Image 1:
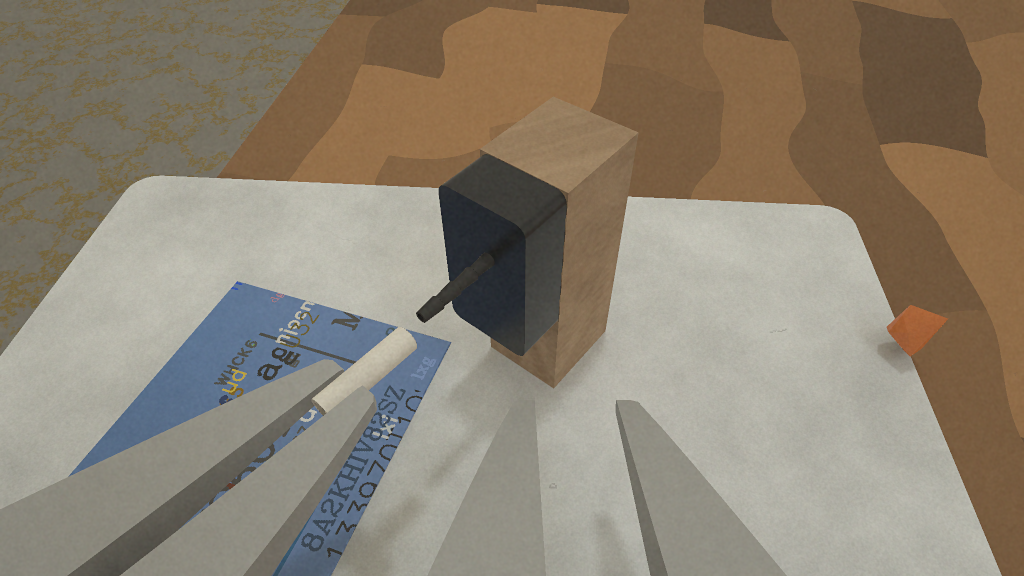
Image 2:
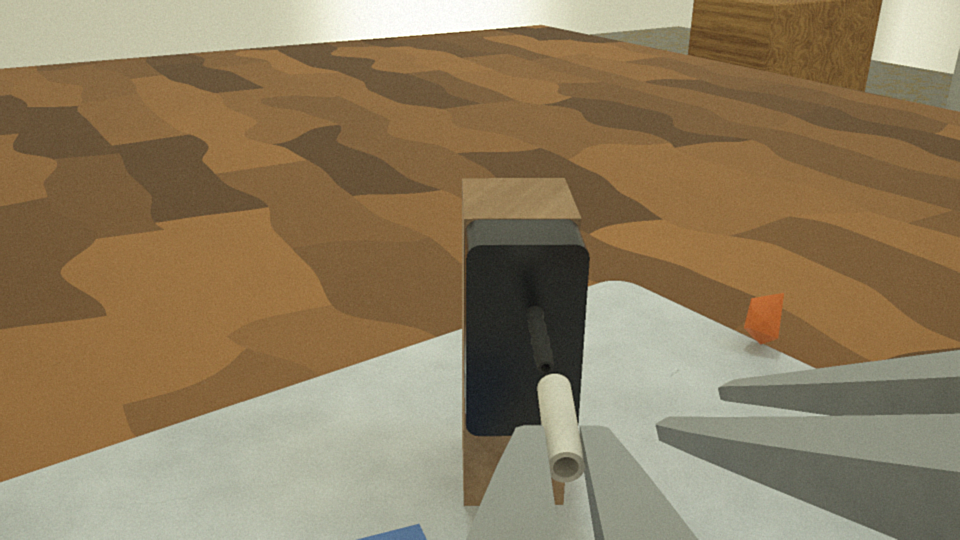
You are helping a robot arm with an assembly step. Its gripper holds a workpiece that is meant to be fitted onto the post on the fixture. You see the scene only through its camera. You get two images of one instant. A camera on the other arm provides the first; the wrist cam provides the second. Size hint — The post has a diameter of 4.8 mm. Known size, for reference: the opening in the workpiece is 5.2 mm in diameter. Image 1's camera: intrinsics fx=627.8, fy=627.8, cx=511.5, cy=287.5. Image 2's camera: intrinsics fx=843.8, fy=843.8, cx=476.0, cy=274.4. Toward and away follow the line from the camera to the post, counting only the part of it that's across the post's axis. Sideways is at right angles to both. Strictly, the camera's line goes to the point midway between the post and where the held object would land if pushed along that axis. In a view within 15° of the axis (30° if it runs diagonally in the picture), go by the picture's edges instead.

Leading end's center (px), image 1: [408, 337]
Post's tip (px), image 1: [420, 317]
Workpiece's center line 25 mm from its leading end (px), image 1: [335, 399]
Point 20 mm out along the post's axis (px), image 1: [366, 364]
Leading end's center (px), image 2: [553, 387]
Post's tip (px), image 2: [545, 368]
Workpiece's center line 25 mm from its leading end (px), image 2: [563, 453]
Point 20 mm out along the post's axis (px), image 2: [555, 414]
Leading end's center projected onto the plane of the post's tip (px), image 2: [550, 373]
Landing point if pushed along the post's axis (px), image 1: [424, 322]
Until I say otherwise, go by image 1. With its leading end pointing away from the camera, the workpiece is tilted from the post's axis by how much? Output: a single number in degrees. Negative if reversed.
-2
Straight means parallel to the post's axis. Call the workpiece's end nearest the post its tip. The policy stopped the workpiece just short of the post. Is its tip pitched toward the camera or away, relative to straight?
Its tip is pitched toward the camera.
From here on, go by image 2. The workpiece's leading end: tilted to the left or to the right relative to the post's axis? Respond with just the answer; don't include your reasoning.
Right
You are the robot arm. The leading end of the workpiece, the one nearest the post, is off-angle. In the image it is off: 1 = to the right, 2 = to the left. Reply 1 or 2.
1
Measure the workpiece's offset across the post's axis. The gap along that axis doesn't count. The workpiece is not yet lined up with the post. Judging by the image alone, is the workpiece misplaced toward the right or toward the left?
Toward the right
